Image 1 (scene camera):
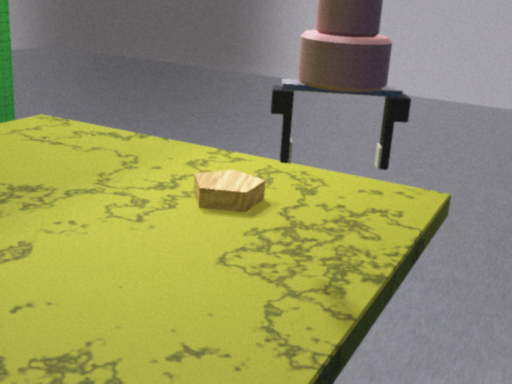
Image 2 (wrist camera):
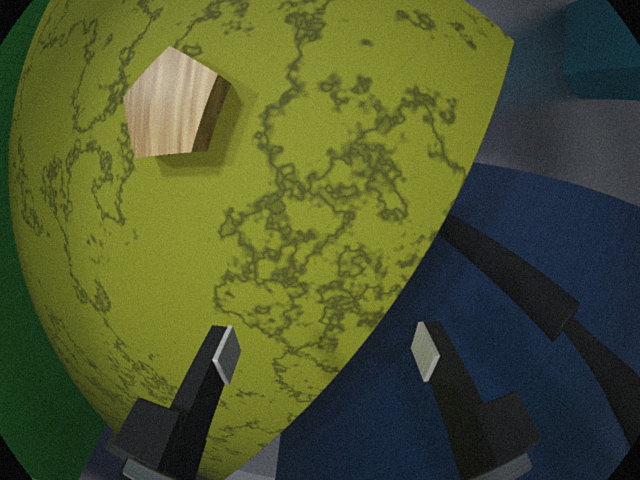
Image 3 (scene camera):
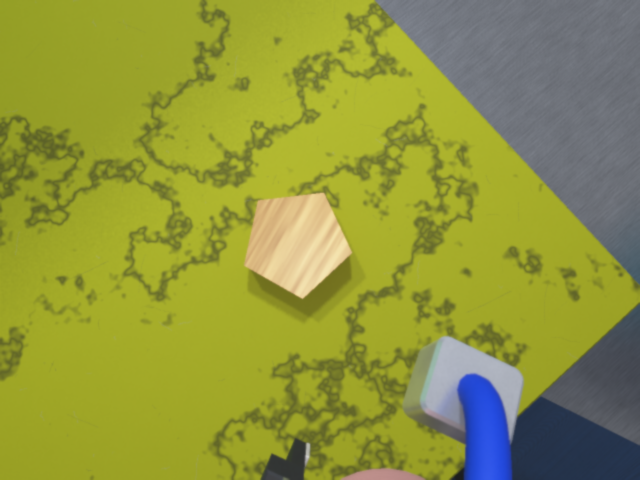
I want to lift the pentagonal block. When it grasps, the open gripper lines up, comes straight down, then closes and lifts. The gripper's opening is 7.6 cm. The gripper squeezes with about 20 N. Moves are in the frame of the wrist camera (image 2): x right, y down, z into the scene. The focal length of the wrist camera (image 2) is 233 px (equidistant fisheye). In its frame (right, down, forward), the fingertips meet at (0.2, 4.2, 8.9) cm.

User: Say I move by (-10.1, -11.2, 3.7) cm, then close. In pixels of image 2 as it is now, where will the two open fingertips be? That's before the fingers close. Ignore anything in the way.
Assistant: (138, 147) and (223, 126)

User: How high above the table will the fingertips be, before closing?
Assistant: 0.6 cm

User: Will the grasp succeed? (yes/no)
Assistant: yes

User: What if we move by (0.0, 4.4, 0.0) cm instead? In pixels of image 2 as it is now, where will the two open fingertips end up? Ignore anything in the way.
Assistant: (249, 413) and (401, 411)

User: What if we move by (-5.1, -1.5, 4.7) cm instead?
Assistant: (189, 280) and (301, 283)

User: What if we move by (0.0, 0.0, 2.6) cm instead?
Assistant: (253, 319) and (396, 317)
